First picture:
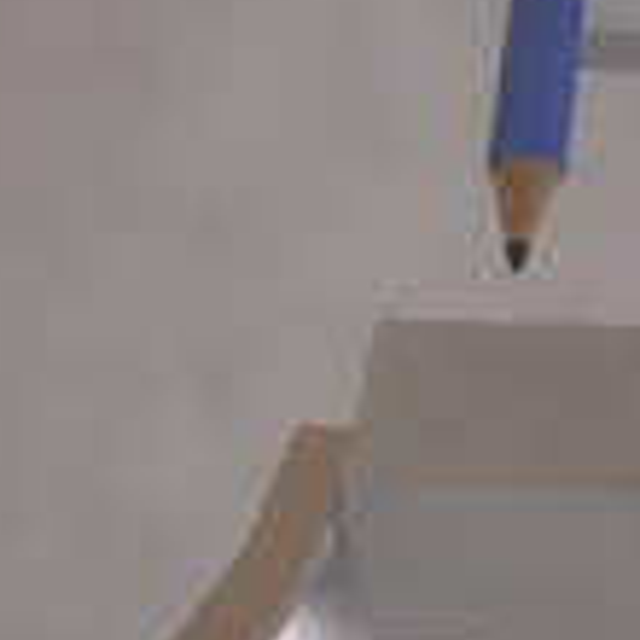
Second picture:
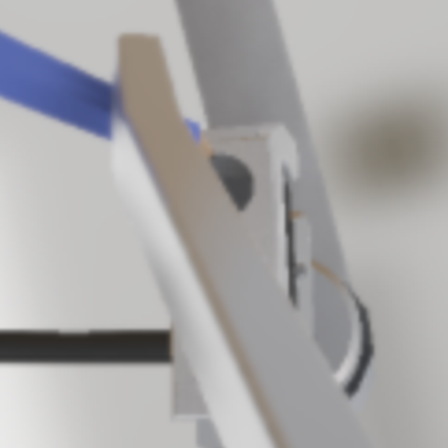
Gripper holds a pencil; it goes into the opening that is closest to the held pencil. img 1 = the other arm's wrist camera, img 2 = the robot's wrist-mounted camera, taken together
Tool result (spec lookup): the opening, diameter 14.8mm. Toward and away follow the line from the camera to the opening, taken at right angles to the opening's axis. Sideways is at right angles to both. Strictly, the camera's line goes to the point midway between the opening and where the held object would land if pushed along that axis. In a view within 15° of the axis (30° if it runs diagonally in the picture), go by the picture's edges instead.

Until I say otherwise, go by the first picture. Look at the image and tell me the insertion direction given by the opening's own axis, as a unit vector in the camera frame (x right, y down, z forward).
[-0.01, 0.60, -0.80]
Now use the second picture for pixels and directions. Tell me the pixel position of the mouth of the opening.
[220, 187]
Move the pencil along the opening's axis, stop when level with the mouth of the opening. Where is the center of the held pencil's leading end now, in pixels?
[231, 184]
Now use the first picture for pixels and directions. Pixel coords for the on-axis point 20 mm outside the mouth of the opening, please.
[512, 282]
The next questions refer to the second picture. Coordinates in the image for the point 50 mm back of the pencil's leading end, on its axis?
[63, 92]
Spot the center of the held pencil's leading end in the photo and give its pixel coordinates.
[214, 155]
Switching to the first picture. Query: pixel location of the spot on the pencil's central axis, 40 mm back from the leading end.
[545, 15]
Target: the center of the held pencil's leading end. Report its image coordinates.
[515, 272]
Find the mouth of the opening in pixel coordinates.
[494, 401]
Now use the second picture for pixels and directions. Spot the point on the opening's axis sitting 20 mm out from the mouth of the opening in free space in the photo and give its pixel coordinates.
[206, 164]
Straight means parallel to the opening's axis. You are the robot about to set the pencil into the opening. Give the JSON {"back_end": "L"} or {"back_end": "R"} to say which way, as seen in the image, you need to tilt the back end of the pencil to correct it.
{"back_end": "R"}
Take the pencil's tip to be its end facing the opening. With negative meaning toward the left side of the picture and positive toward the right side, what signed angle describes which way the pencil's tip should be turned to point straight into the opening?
-18°
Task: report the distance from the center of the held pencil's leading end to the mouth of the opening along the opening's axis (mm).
25 mm
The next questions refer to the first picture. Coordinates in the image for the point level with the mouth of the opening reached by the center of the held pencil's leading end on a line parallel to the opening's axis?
[492, 417]
